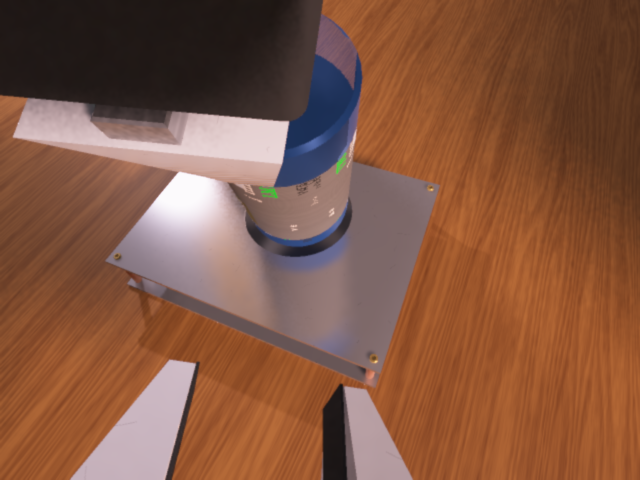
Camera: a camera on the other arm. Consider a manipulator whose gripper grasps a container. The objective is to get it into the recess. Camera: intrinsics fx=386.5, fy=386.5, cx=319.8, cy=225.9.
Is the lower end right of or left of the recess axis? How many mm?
Right, 0.9 mm
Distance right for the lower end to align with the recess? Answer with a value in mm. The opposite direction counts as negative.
-0.9
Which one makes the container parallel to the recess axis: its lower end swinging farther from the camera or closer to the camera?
Closer
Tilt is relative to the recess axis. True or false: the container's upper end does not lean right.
true
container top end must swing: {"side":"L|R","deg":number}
{"side":"R","deg":2}
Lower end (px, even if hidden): (298, 199)
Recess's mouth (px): (298, 210)
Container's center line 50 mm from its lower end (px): (290, 165)
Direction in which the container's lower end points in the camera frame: [0.03, 0.28, 0.96]
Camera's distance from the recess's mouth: 25.9 cm
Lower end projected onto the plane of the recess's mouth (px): (299, 210)
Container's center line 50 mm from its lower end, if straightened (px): (290, 140)
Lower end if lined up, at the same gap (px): (296, 199)
